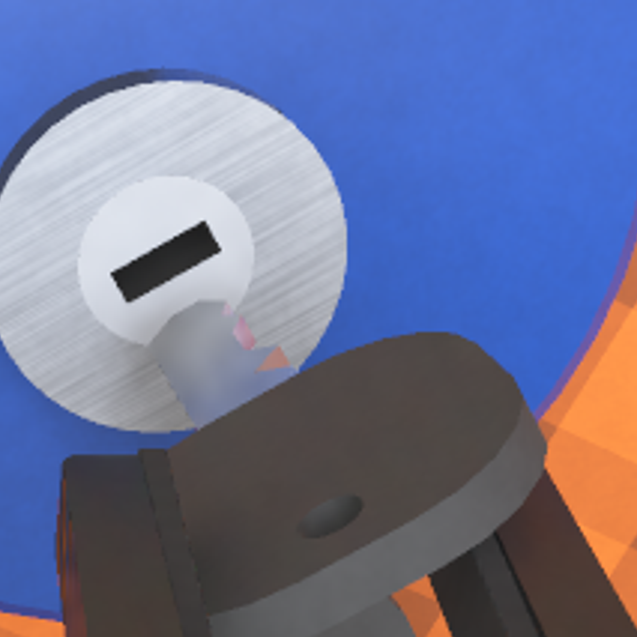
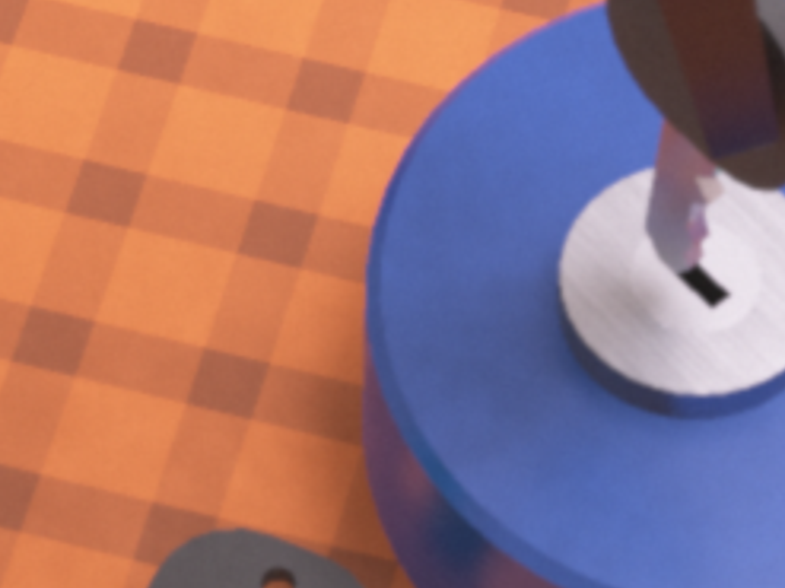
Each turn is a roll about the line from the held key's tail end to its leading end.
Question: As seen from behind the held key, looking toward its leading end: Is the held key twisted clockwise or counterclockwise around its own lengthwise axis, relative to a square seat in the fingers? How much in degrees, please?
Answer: Counterclockwise, 31 degrees
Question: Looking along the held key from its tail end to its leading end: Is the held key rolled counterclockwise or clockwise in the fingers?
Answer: Counterclockwise
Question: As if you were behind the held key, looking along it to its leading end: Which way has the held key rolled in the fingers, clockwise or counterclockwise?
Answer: Counterclockwise
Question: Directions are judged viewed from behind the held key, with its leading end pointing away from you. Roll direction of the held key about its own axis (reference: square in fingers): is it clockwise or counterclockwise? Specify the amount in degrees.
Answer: Counterclockwise, 31 degrees
